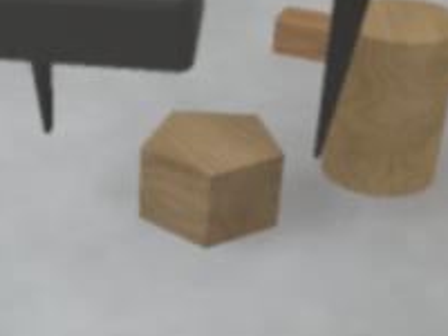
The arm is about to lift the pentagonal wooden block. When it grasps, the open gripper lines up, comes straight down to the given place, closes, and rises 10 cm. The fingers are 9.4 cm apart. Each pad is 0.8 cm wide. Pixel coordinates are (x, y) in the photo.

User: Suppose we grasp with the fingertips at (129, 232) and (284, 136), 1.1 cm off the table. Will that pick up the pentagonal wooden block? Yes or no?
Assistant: Yes
